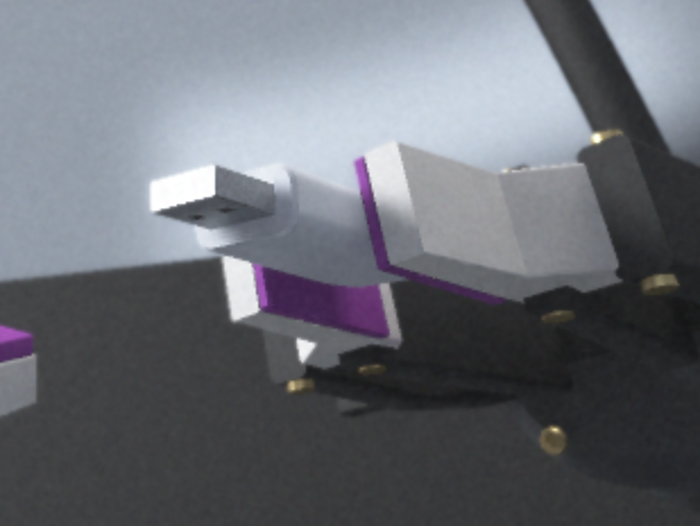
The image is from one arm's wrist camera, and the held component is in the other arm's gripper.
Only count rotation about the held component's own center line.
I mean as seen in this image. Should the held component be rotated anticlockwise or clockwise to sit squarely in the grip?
anticlockwise
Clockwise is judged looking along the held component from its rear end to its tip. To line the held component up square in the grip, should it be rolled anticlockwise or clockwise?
clockwise
